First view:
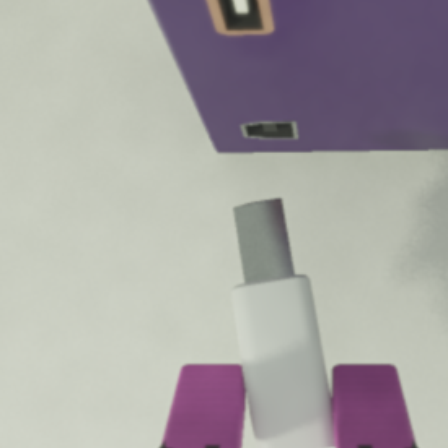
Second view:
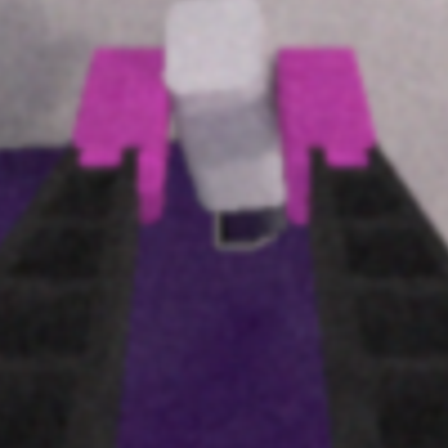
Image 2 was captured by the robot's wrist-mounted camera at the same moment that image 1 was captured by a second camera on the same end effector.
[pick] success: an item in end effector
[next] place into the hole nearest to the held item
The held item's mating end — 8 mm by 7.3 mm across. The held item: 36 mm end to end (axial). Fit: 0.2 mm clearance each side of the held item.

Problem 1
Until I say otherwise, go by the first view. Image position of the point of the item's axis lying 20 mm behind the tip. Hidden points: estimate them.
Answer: x=279, y=341

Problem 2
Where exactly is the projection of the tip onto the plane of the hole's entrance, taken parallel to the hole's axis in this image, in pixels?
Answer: x=258, y=114

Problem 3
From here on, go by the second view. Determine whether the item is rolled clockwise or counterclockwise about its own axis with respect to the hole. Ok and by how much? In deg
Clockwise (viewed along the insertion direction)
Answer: 3° clockwise

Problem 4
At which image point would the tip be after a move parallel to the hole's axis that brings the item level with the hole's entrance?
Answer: x=257, y=273

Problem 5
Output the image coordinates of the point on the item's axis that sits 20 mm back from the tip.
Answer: x=234, y=123

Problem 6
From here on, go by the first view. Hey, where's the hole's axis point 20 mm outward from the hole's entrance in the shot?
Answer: x=268, y=253

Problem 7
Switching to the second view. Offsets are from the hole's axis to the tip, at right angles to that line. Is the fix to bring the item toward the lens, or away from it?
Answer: Away from the lens, 8.5 mm.

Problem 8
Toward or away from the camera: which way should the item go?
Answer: Away from the camera

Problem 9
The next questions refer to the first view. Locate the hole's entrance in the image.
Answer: x=269, y=130

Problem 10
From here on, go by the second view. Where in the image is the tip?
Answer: x=259, y=212

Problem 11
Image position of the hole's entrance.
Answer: x=245, y=217

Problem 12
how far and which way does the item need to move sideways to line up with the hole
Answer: 1.8 mm left

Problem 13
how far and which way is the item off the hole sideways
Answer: 1.8 mm right

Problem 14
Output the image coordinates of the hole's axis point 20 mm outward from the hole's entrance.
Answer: x=247, y=132

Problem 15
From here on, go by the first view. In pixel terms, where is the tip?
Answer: x=257, y=207
